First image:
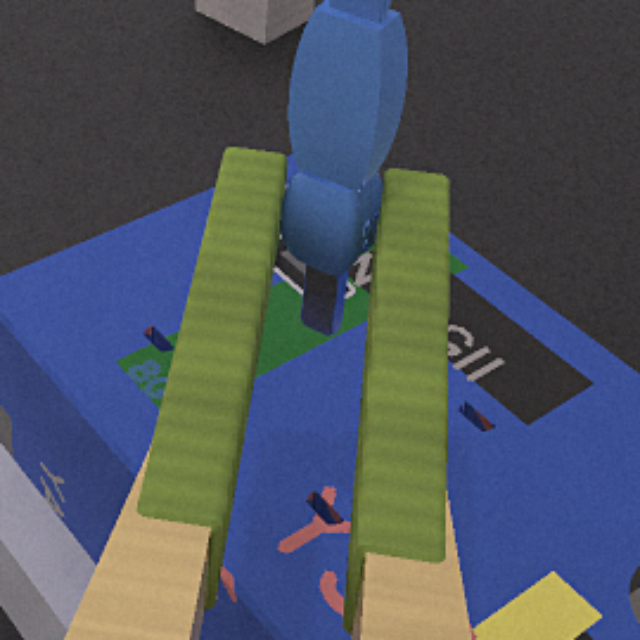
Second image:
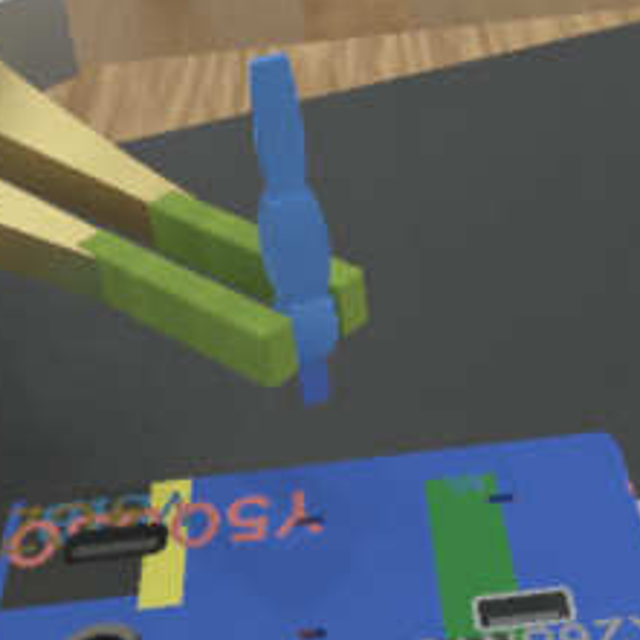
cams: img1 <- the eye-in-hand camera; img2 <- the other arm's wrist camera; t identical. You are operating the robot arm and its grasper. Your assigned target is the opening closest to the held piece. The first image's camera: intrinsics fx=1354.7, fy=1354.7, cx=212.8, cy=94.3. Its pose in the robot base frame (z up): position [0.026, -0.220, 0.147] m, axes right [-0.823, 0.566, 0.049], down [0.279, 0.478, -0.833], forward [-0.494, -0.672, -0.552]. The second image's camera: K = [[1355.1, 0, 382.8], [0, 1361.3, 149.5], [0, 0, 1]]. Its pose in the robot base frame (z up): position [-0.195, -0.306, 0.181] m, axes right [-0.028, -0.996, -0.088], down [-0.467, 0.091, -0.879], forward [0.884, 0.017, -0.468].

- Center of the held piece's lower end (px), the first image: x=318, y=327
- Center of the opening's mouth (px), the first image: x=323, y=509
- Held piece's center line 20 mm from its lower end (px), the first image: x=339, y=155
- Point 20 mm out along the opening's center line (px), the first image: x=343, y=366
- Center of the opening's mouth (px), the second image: x=308, y=520
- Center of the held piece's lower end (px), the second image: x=316, y=400
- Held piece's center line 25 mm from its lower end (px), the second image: x=295, y=253
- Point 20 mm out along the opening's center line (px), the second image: x=292, y=416
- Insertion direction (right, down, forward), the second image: [0.09, 0.88, 0.47]
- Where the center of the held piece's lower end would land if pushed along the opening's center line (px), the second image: x=332, y=517
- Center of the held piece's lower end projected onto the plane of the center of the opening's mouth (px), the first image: x=298, y=486

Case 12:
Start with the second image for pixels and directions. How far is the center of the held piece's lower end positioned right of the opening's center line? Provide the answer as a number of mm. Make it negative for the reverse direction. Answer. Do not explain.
3.7

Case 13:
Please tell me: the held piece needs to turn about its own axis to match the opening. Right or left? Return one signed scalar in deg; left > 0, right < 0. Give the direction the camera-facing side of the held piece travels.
20

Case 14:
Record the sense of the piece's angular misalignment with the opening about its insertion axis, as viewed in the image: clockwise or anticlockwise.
anticlockwise

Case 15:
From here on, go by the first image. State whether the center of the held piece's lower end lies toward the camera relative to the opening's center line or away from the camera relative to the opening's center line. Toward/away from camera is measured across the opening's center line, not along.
Away

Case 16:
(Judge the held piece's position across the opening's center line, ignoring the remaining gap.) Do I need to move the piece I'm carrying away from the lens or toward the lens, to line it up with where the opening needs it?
I need to move it toward the lens.

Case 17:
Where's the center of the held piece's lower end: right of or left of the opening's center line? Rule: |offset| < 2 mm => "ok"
Left

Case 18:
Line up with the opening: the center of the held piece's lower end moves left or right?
Right
